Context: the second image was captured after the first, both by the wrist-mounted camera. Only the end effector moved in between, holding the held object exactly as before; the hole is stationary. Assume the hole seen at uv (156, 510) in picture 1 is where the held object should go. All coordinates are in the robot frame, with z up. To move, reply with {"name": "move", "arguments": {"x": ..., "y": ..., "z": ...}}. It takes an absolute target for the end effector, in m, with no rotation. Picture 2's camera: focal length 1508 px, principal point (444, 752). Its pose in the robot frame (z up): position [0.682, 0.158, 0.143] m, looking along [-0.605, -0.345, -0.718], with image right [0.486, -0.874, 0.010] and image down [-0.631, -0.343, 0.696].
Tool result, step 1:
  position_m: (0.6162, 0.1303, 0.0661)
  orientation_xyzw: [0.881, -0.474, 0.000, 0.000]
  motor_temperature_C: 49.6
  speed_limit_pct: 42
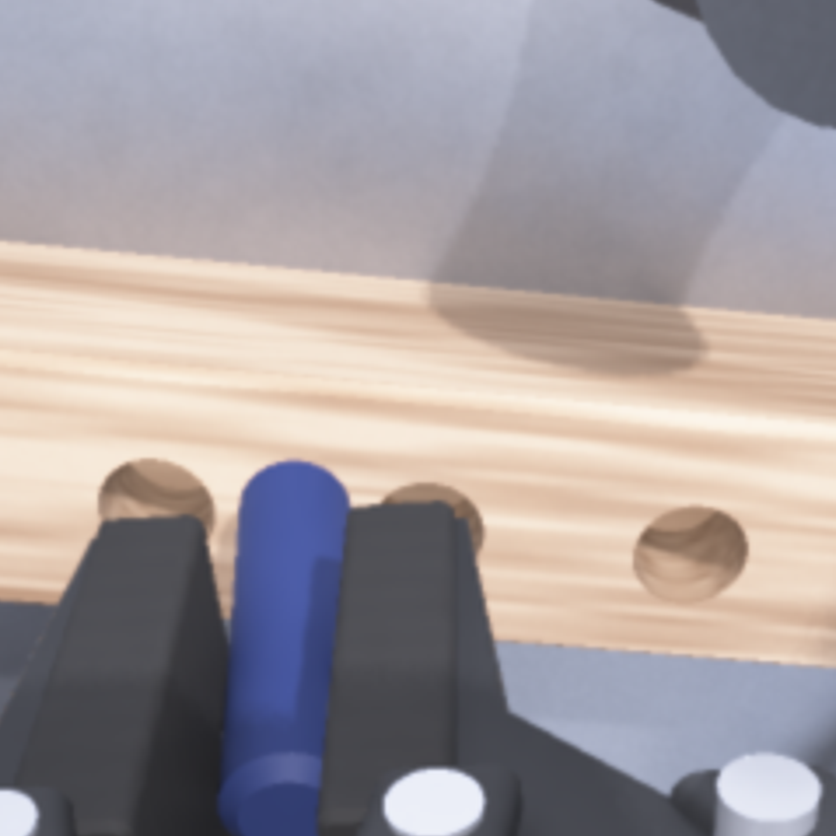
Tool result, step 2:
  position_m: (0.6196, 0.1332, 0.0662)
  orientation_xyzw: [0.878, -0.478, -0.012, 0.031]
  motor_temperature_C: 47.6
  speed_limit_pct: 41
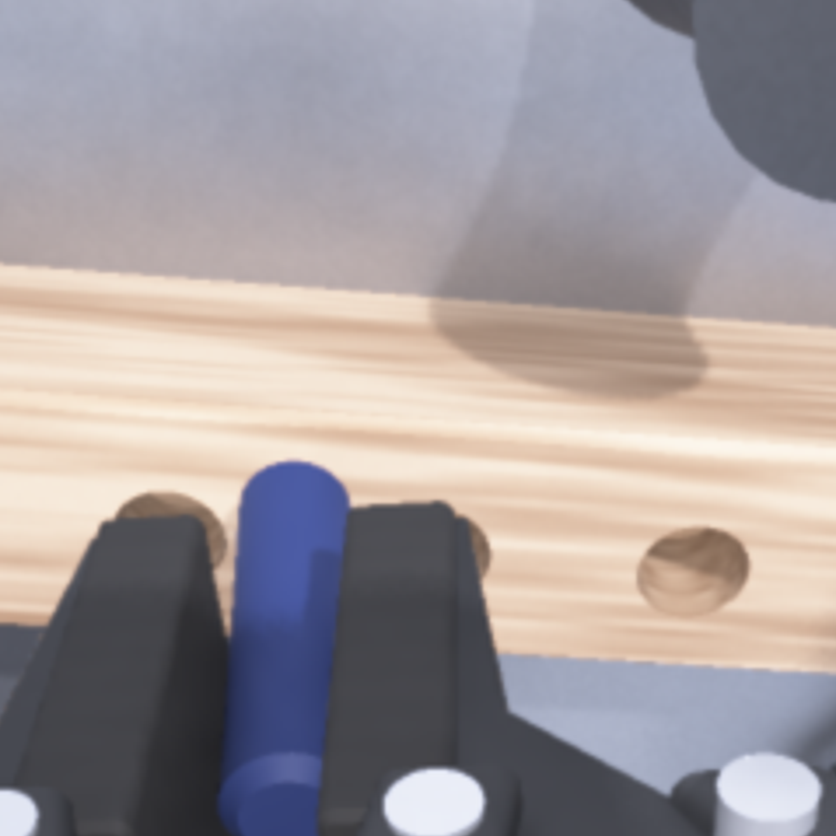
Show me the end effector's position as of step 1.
(0.6162, 0.1303, 0.0661)

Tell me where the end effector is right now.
(0.6196, 0.1332, 0.0662)
